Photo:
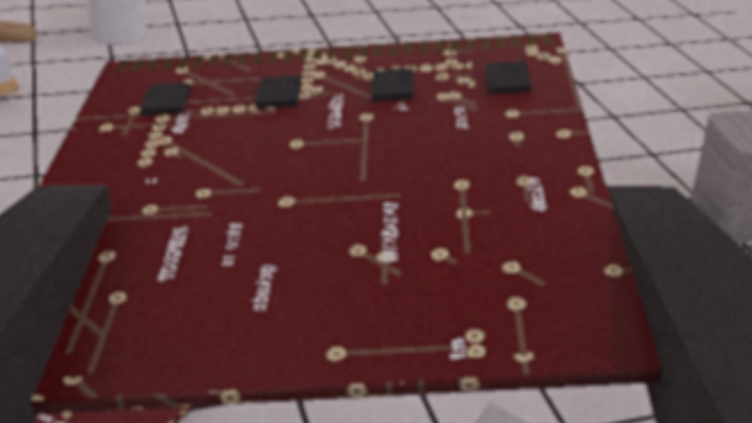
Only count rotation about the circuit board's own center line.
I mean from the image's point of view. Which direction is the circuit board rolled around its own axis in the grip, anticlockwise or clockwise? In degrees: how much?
anticlockwise, 4°
